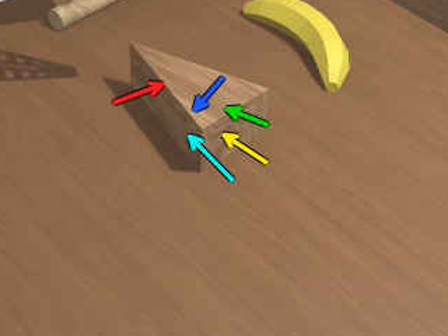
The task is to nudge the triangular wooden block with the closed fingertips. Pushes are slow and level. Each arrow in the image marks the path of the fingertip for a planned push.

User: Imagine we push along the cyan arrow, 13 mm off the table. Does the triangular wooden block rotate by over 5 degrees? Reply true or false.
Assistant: true
